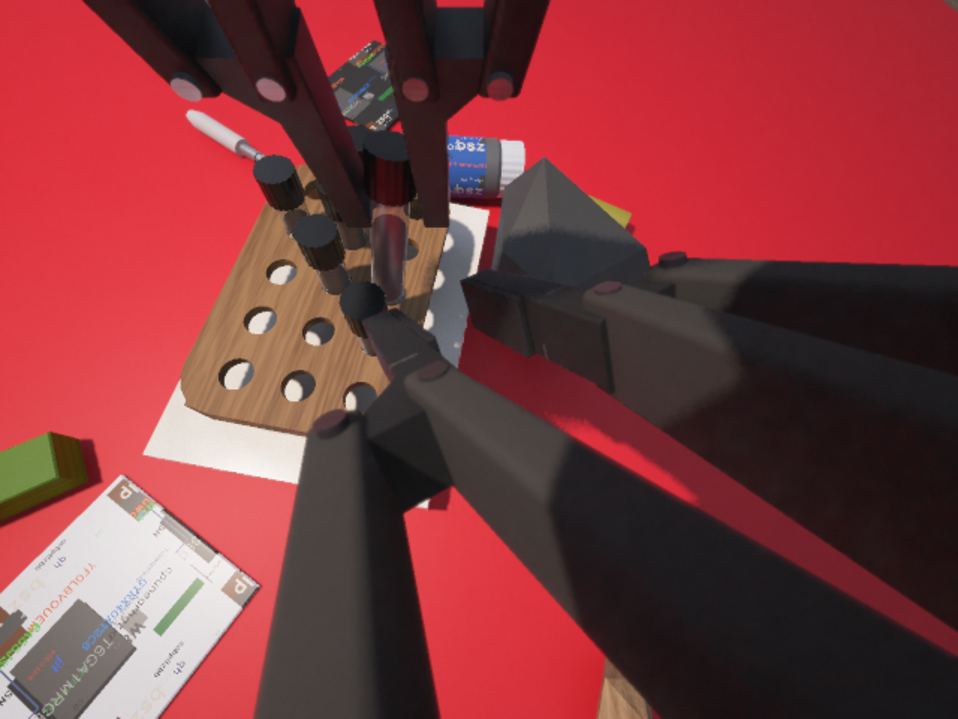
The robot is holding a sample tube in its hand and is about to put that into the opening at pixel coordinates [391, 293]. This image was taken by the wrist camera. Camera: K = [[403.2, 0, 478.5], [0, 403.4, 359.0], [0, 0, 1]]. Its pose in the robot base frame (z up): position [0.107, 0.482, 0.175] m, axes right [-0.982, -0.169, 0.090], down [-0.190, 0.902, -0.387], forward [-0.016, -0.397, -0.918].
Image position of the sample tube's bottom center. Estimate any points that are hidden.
(388, 293)

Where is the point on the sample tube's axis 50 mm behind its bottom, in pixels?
(391, 164)

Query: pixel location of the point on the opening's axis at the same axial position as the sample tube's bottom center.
(387, 273)

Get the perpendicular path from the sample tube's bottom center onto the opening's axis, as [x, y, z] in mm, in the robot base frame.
[2.4, -8.3, 0.0]

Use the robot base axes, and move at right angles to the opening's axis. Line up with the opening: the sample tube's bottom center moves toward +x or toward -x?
+x

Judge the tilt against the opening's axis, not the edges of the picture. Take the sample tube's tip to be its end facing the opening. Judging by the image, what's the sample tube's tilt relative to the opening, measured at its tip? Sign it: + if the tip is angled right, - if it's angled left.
-9°

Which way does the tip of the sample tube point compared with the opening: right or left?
Left

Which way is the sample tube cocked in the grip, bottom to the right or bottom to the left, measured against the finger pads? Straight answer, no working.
left

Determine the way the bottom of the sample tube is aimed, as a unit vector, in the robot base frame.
[0.08, 0.21, -0.97]

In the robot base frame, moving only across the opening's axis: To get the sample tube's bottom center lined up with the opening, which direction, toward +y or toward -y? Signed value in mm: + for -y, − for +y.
+8.3

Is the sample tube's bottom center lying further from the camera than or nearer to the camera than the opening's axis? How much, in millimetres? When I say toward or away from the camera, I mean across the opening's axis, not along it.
nearer, 8.6 mm

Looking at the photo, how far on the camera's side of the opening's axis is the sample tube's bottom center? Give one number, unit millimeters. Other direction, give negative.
+8.6

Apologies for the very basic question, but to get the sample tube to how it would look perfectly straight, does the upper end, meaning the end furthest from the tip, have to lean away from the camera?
No
